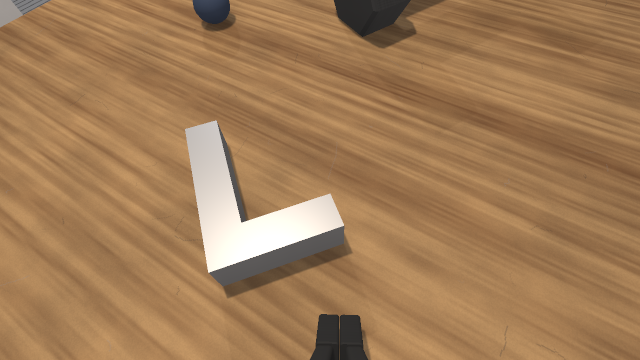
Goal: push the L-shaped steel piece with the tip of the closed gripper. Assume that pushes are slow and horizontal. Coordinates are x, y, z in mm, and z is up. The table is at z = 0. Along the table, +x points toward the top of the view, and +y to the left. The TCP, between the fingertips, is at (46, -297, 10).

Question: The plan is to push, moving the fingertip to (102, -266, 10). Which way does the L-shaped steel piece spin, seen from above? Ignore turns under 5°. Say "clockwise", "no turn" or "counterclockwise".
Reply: counterclockwise

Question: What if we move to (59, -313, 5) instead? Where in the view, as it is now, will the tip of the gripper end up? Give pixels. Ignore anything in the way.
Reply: (371, 300)

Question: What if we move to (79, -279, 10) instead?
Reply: (303, 260)

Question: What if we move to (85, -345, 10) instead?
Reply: (426, 246)
